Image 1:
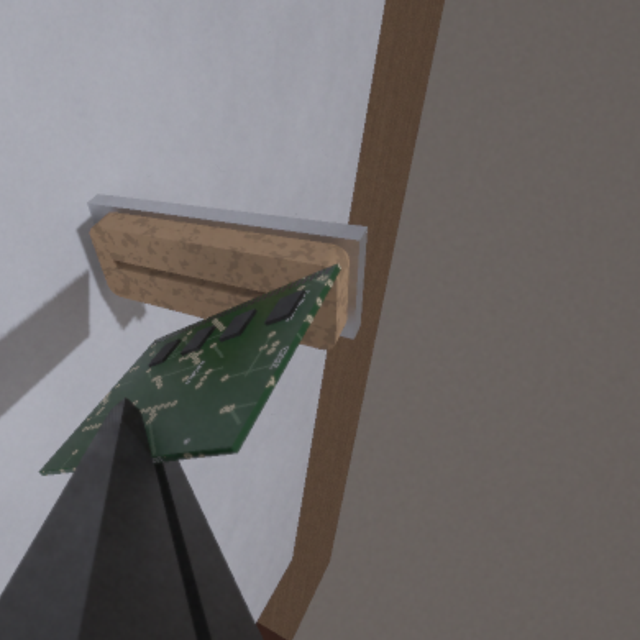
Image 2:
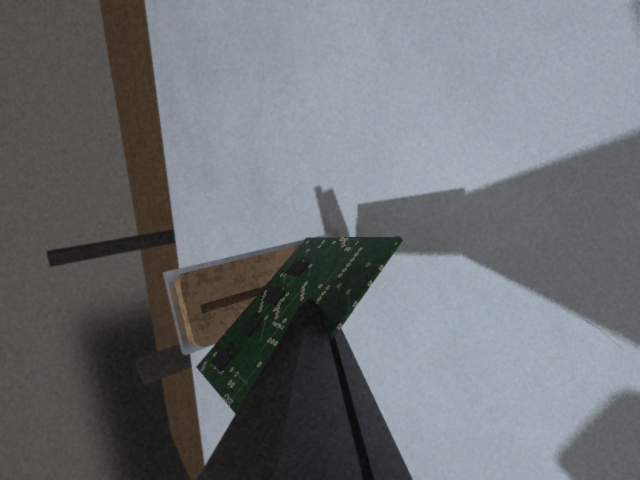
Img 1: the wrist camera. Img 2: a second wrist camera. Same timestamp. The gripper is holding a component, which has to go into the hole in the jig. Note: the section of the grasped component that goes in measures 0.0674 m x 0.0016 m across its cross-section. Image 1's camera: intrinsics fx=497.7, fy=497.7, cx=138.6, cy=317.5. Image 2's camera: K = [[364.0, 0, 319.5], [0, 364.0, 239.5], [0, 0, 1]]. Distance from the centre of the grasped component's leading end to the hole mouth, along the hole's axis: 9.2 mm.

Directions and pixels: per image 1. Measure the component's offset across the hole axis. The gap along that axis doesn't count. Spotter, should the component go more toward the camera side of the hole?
No
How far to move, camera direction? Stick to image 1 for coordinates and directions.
9 mm away from the camera.
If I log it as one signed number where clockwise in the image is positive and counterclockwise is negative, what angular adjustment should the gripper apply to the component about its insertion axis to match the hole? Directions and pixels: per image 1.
34.4°
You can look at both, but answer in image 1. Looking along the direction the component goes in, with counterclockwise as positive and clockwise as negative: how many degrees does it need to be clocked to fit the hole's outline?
-34.4°
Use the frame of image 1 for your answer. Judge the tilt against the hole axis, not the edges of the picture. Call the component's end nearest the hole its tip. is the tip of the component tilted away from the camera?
yes
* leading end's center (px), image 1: x=231, y=310
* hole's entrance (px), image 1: x=202, y=283
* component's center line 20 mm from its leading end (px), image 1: x=198, y=353
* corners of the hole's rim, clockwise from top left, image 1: x=113, y=259, x=315, y=303, x=315, y=313, x=115, y=268
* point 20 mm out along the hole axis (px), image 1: x=168, y=326
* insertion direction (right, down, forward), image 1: [0.55, -0.65, 0.53]
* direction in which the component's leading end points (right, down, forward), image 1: [0.54, -0.56, 0.63]
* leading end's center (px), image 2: x=256, y=297
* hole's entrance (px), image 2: x=277, y=286
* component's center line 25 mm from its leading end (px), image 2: x=284, y=307
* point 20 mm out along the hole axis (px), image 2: x=299, y=284
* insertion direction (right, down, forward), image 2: [-0.55, 0.14, 0.82]
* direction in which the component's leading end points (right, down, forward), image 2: [-0.54, 0.00, 0.84]
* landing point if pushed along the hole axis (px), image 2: x=248, y=298
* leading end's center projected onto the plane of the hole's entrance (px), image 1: x=246, y=289
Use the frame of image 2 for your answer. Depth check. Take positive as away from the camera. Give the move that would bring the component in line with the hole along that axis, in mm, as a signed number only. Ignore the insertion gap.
+14
